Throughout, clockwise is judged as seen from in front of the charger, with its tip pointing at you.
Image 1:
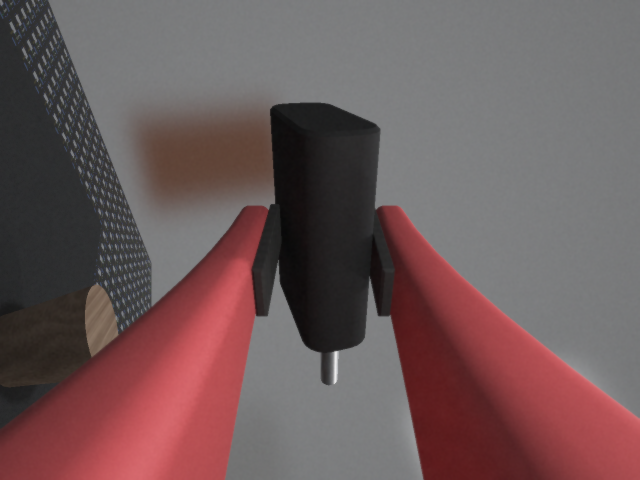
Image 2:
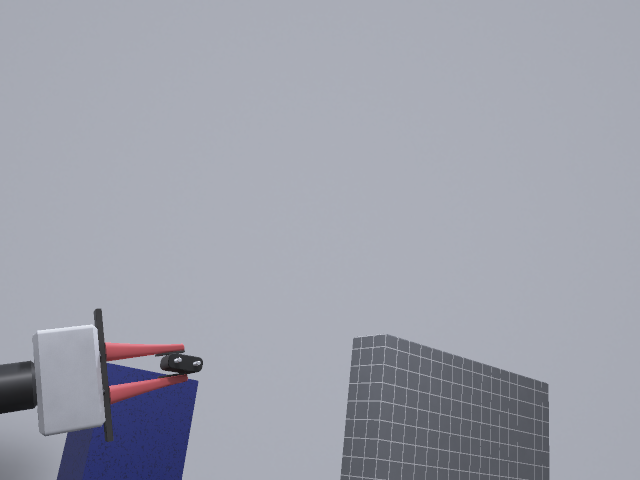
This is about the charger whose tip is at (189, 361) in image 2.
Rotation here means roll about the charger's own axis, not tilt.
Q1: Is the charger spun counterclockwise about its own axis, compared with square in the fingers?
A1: no
